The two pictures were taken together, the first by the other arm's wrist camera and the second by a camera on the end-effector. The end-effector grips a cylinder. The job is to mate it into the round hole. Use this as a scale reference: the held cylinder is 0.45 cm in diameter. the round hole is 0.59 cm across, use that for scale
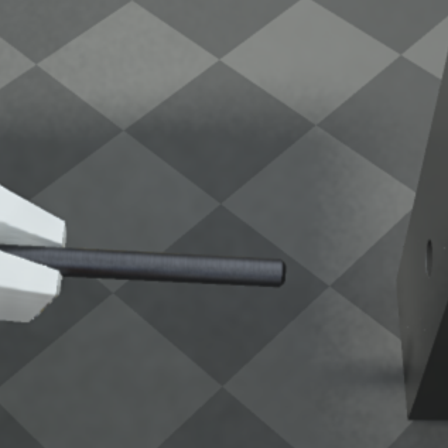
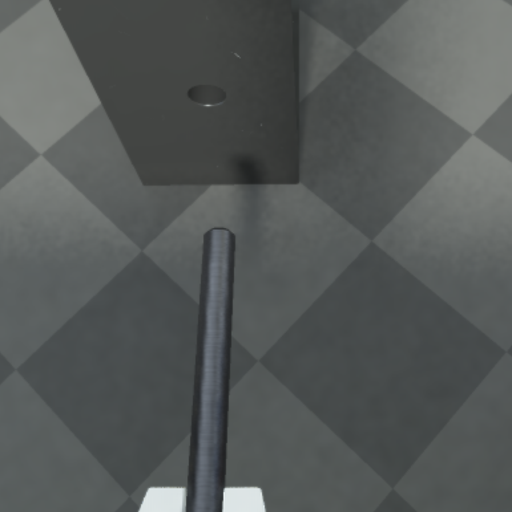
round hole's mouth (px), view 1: (428, 258)
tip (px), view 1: (284, 273)
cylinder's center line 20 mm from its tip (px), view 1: (156, 266)
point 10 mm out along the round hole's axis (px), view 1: (366, 258)
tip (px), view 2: (219, 232)
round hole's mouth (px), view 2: (207, 95)
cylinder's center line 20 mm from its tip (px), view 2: (212, 370)
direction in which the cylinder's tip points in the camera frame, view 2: [0.01, -0.87, 0.49]
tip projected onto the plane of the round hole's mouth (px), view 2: (226, 94)
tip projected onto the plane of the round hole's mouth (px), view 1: (430, 273)
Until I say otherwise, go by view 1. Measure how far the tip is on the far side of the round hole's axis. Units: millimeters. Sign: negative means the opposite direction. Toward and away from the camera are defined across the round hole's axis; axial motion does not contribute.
-2
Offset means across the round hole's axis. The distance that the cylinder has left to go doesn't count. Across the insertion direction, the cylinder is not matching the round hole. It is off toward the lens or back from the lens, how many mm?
Toward the lens, 2 mm.
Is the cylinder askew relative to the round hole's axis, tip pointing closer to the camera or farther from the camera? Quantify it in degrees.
5 degrees farther
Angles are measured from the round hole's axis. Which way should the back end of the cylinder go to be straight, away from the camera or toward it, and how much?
Away from the camera, 5 degrees.
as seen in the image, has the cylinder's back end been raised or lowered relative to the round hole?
it's been raised.
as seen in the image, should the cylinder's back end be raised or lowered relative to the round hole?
it should be lowered.
